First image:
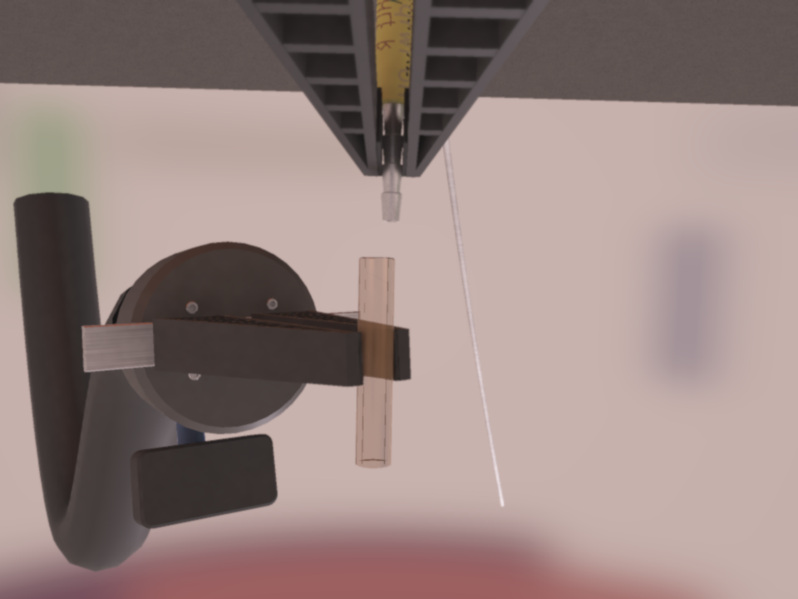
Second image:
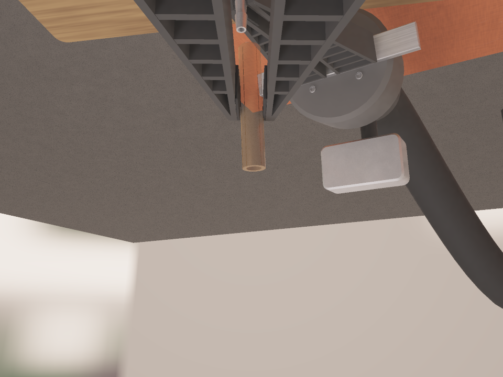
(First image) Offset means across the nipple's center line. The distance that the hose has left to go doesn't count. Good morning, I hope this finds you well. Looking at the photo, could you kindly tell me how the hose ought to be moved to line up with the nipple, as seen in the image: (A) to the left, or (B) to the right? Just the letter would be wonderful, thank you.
B

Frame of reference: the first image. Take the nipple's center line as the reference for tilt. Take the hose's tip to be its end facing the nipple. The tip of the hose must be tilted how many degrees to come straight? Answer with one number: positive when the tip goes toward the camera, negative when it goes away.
+3°

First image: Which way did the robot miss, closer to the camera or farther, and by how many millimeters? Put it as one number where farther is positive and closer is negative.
-0.9 mm

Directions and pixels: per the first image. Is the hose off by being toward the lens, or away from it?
Toward the lens, 0.9 mm.
